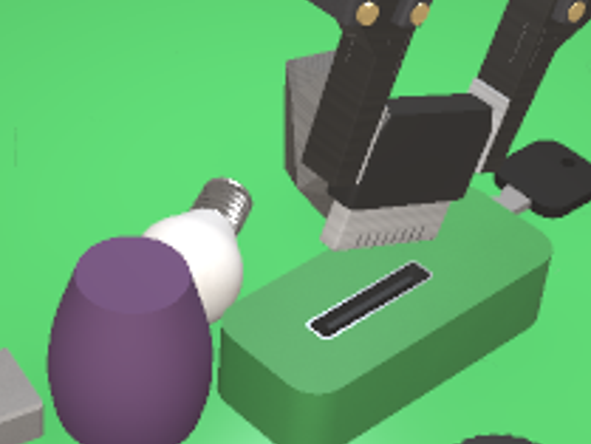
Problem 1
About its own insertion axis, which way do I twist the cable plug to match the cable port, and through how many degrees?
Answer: Counterclockwise, through 5 degrees.
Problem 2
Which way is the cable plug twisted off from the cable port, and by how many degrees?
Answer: Clockwise, 5°
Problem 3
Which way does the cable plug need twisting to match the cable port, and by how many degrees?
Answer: Counterclockwise, 5°
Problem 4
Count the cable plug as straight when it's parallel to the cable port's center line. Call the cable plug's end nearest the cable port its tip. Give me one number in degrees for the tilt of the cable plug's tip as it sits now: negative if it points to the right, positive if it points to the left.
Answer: +12°
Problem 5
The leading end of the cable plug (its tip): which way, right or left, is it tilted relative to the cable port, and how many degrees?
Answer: Left, 12°
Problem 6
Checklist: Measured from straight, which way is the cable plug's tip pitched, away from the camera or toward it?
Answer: The tip is pitched 17° toward the camera.
